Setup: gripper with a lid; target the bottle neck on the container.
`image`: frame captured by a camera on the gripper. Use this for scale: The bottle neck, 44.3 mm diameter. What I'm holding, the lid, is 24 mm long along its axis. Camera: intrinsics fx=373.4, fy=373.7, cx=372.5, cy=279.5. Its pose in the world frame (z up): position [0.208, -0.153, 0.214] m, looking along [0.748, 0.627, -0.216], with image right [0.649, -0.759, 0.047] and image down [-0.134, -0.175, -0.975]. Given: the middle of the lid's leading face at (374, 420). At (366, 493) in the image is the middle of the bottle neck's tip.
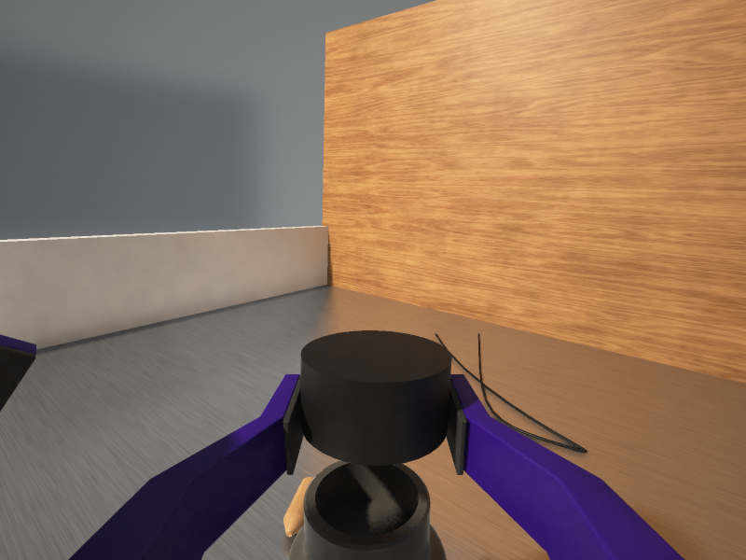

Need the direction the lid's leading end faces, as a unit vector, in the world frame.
[-0.04, -0.06, -1.00]

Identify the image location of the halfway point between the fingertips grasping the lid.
(374, 397)

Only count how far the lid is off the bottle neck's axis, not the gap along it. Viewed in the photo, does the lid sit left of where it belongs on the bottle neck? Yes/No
No

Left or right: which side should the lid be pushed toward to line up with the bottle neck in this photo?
left

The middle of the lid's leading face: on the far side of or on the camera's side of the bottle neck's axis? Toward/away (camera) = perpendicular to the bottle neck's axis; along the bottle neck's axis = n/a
camera's side

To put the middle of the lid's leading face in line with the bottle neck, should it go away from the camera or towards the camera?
away

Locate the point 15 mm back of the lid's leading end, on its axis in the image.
(375, 377)

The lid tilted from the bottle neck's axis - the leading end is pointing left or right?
left

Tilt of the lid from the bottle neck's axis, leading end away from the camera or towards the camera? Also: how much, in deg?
1 degree towards

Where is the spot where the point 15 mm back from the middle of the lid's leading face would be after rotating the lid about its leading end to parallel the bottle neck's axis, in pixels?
(374, 377)

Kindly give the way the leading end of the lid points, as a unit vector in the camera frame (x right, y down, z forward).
[-0.03, 0.99, 0.15]

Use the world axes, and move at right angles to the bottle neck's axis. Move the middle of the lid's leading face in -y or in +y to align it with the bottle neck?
+y

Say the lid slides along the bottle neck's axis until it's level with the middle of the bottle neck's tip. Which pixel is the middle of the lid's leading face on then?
(374, 497)

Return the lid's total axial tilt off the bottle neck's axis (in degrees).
2
